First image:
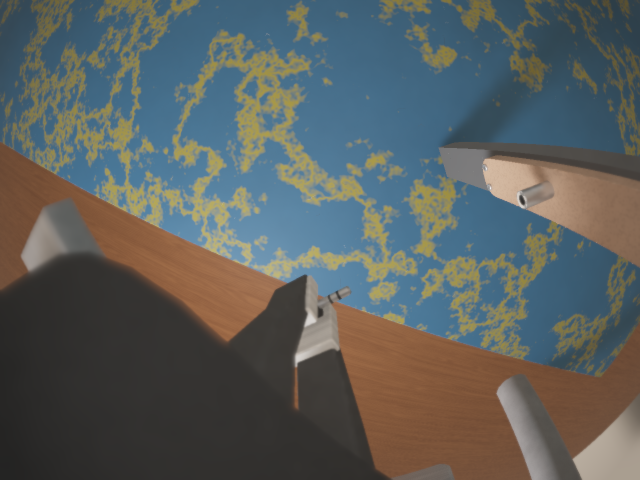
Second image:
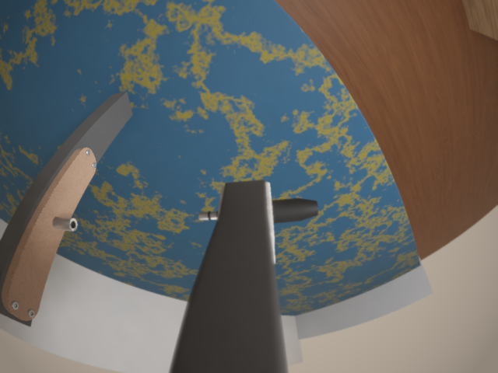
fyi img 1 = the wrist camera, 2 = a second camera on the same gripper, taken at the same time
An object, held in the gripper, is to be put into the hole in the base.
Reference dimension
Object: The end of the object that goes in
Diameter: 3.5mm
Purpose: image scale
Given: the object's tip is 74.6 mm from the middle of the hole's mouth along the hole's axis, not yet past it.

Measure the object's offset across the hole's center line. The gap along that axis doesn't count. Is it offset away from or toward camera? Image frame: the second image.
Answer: Toward
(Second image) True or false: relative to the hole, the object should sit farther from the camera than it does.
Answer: True
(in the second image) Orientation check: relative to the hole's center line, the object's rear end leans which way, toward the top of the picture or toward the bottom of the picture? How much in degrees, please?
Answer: up, 2°
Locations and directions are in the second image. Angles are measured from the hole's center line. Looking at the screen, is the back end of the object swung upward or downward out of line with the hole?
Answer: upward
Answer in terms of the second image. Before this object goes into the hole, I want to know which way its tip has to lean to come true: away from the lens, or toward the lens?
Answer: Toward the lens
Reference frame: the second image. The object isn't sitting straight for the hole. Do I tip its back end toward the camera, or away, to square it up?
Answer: Away
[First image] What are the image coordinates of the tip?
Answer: (349, 289)
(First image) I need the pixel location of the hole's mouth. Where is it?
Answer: (522, 200)
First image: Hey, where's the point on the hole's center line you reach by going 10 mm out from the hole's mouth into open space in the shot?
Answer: (502, 207)
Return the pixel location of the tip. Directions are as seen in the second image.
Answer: (199, 216)
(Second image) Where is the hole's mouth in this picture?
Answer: (73, 224)
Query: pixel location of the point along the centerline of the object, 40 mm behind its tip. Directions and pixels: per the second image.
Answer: (299, 209)
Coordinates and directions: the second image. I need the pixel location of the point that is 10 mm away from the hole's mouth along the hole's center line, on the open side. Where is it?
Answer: (85, 225)
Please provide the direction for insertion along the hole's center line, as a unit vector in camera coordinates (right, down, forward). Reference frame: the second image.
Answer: [-1.00, 0.02, -0.07]
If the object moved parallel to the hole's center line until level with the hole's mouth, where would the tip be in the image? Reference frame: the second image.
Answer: (63, 212)
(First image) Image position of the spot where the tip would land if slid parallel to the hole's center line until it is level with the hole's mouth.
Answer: (525, 225)
